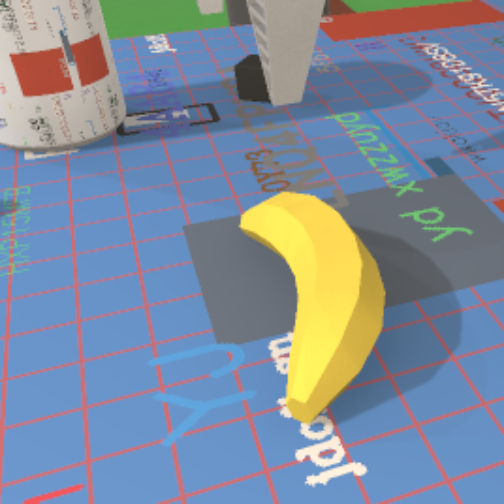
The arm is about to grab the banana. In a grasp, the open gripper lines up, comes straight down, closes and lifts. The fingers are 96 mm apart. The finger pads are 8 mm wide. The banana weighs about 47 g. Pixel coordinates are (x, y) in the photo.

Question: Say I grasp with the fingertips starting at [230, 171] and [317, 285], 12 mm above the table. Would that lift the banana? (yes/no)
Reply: no
